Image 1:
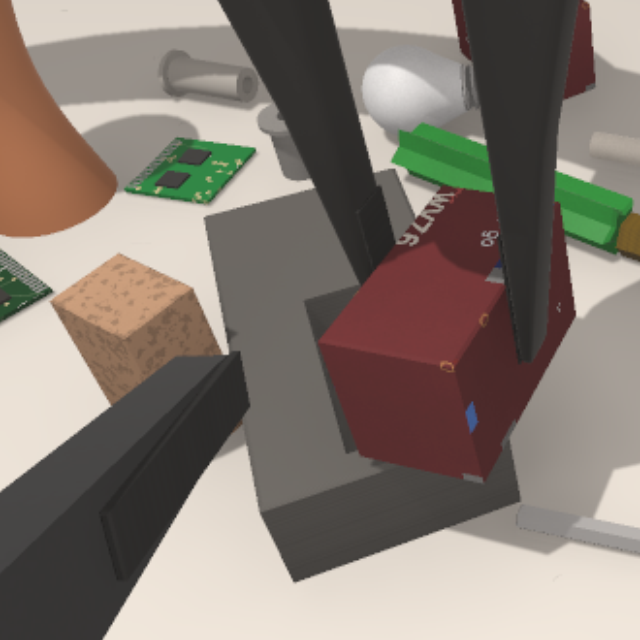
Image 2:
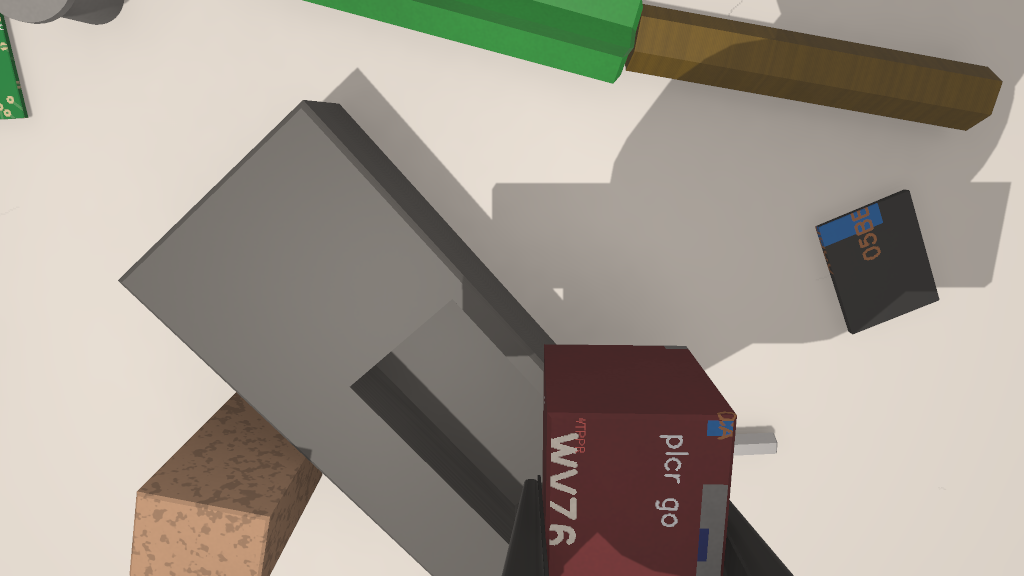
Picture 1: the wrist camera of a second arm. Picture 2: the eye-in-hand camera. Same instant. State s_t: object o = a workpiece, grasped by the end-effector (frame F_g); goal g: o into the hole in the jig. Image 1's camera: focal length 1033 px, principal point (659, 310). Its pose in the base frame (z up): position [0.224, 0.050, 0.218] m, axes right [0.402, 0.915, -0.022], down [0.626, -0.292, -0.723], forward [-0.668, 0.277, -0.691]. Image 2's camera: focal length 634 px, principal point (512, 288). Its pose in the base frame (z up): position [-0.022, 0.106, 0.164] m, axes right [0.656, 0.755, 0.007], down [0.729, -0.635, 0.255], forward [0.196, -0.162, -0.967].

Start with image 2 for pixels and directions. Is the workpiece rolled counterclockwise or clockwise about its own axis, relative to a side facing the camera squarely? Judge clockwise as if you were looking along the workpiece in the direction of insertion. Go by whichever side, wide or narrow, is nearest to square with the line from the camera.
Clockwise
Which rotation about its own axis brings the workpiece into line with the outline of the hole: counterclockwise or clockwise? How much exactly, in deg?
Counterclockwise, 41 deg
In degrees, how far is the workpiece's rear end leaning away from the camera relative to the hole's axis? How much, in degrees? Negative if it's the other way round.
-2
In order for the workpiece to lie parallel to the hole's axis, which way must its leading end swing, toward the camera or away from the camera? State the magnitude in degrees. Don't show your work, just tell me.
Toward, 2 deg
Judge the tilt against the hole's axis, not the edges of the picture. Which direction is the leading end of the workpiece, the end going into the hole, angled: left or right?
right
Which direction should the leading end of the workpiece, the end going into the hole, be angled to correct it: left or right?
left
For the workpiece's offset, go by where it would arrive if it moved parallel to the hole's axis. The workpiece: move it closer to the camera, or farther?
Closer
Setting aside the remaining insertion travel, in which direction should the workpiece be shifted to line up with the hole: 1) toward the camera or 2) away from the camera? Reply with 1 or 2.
1
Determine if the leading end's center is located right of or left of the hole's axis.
Right
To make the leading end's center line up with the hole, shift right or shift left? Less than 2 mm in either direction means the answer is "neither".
Left
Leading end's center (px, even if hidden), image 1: (475, 383)
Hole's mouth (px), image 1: (385, 352)
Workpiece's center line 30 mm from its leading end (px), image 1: (452, 289)
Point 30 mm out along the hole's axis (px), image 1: (359, 263)
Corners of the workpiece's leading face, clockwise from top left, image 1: (469, 300), (573, 318), (483, 482), (365, 456)
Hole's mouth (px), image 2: (485, 432)
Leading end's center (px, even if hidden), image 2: (609, 462)
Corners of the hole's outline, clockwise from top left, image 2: (349, 386), (452, 299), (616, 475), (515, 551)
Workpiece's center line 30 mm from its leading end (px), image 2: (628, 543)
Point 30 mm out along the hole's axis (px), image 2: (480, 508)
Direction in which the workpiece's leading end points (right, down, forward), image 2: [0.03, -0.23, 0.97]
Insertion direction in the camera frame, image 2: [-0.01, -0.25, 0.97]
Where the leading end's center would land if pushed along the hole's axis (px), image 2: (607, 454)
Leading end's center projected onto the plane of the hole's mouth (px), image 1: (477, 392)
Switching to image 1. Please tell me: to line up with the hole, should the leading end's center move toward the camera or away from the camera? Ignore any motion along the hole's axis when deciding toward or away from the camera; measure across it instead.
Away
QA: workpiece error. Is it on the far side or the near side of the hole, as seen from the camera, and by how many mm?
Near side, 21.7 mm
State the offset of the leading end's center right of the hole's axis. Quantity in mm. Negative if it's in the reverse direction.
19.4
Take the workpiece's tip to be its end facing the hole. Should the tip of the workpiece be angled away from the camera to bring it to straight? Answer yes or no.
yes
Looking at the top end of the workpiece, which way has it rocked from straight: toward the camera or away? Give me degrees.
Away from the camera, 3°
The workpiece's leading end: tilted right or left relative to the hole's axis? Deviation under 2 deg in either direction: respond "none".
none
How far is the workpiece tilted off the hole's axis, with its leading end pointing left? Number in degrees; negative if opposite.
-1
